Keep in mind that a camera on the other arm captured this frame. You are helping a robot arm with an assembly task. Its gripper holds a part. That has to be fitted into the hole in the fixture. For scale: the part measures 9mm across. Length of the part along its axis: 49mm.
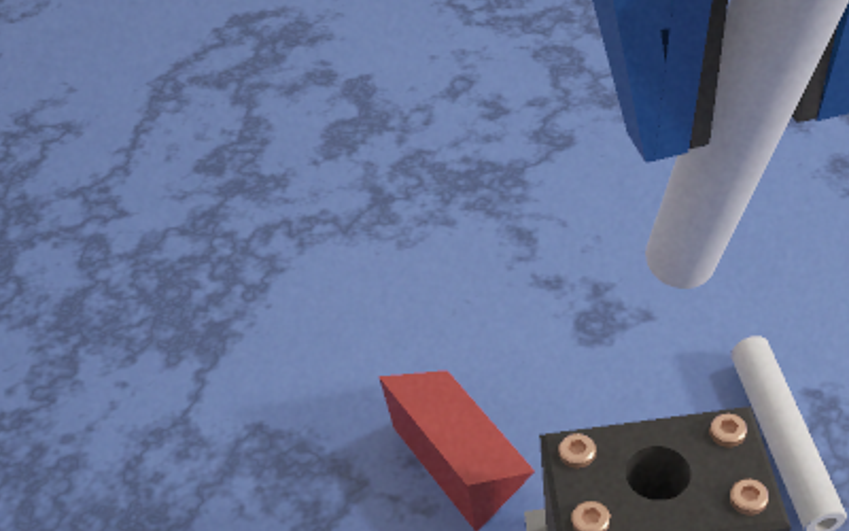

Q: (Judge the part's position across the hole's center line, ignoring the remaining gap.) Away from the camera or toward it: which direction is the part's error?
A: Away from the camera.
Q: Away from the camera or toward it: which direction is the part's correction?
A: Toward the camera.
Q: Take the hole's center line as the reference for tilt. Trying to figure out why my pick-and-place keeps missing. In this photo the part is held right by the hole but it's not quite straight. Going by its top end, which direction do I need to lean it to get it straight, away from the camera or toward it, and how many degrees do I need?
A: Away from the camera, 16.0°
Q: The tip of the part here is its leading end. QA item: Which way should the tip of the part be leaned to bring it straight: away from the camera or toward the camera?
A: The tip should be leaned 16.0° toward the camera.
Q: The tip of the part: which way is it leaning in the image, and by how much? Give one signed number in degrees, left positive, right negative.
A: 9.0°
